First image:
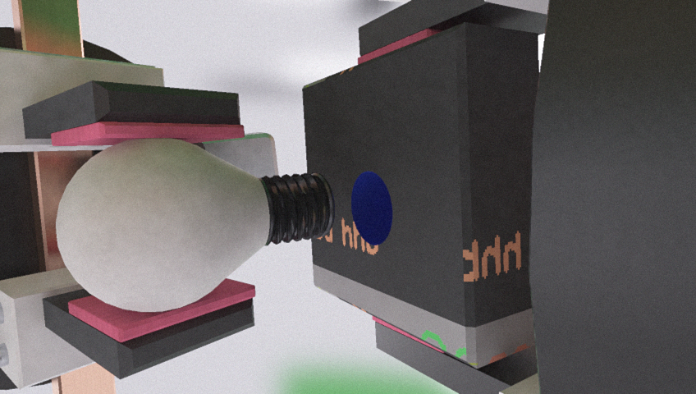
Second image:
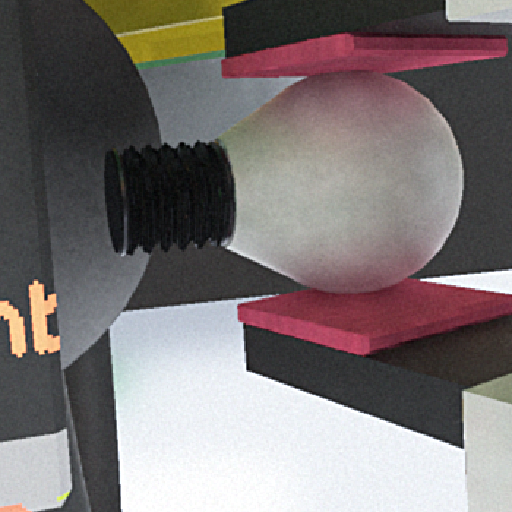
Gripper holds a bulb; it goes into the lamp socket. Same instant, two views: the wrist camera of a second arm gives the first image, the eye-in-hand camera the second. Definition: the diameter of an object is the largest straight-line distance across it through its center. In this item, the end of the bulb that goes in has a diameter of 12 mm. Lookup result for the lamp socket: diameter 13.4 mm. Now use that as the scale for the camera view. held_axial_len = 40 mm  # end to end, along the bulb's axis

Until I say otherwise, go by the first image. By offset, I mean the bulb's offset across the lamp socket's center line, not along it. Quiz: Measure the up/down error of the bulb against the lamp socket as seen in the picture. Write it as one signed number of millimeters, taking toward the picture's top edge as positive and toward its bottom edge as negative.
+1.7 mm
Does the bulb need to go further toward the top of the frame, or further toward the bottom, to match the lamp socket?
Further toward the bottom
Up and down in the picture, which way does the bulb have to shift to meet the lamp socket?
Down
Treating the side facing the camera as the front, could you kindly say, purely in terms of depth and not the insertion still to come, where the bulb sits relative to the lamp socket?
Behind it
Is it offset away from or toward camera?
Away
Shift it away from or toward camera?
Toward
